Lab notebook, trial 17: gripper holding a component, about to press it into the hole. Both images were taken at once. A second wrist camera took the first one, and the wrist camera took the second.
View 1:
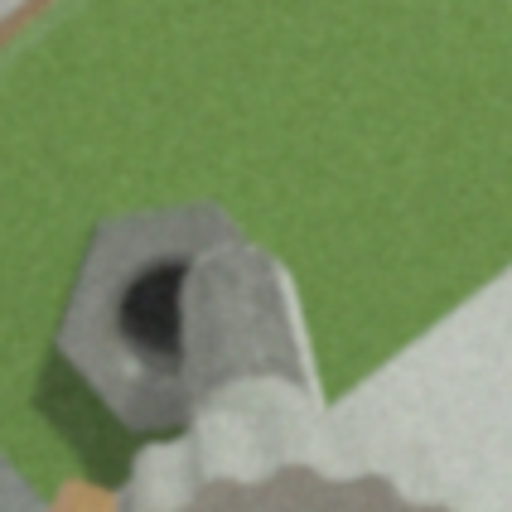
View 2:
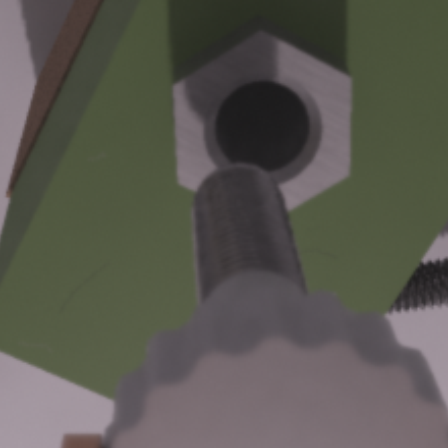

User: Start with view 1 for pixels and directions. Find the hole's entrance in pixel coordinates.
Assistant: [175, 323]
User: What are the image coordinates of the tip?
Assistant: [236, 298]
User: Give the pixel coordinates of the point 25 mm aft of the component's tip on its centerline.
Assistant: [246, 360]
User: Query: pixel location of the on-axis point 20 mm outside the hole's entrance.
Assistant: [183, 359]
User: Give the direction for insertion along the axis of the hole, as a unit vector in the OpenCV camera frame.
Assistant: [-0.06, -0.38, 0.92]
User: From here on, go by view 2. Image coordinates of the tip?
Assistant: [238, 207]
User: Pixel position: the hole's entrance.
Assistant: [262, 131]
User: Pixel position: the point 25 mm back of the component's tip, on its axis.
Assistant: [246, 256]
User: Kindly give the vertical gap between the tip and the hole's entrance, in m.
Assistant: 0.0119
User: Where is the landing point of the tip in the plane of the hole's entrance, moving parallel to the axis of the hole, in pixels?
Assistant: [235, 180]
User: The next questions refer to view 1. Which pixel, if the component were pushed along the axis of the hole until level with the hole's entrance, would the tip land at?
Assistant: [229, 279]
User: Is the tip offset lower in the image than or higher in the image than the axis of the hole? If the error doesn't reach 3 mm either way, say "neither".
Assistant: Higher
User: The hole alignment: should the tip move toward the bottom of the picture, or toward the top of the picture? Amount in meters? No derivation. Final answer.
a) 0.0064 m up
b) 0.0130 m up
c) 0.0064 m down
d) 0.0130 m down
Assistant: c
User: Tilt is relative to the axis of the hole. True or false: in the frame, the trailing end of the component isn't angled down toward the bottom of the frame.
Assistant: False
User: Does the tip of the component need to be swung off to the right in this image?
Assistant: No.
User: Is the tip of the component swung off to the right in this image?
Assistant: Yes.
